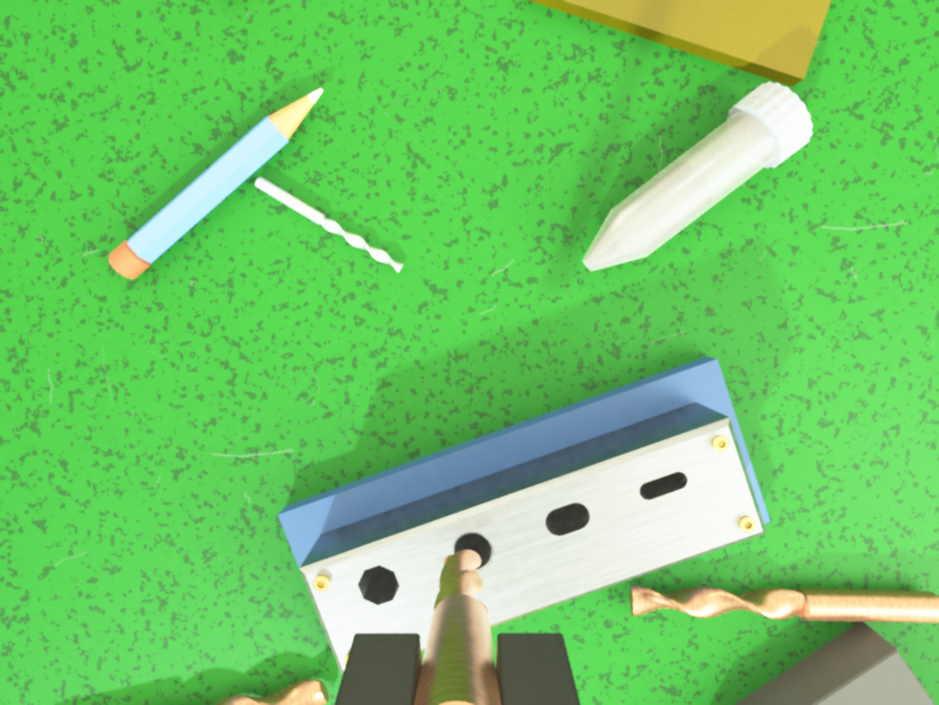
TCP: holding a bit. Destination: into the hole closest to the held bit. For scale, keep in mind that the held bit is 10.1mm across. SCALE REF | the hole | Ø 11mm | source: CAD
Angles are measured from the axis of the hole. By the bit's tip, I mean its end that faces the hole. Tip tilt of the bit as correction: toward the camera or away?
As correction, the tip should be tilted 14° toward the camera.
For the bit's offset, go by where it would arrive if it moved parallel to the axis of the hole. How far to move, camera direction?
2.5 mm away from the camera.
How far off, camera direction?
2.5 mm too close to the camera.
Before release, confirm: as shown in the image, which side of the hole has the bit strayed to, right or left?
Left
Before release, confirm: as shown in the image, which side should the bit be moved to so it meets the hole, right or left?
Right
